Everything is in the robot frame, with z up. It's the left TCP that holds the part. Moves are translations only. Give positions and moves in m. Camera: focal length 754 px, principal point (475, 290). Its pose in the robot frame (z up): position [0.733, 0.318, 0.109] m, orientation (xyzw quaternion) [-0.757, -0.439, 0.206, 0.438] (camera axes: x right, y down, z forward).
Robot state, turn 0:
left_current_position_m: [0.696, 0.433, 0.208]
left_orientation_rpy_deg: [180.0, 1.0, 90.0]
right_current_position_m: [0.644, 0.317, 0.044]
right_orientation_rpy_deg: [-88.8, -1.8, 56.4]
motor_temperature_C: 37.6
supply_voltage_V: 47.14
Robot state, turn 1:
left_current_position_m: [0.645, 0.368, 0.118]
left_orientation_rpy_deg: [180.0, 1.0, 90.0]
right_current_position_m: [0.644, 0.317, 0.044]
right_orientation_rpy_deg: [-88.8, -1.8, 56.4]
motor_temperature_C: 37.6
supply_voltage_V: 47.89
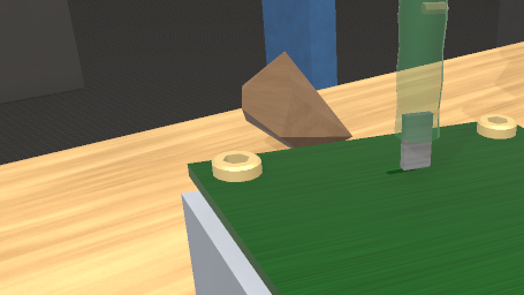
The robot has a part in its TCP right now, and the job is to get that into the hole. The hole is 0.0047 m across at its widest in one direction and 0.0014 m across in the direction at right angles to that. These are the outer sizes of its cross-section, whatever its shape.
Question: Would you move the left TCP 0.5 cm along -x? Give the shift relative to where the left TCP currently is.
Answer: [-0.005, 0.000, 0.000]

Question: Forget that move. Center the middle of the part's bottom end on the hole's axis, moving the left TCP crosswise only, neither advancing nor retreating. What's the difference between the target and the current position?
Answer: [-0.003, -0.001, 0.000]
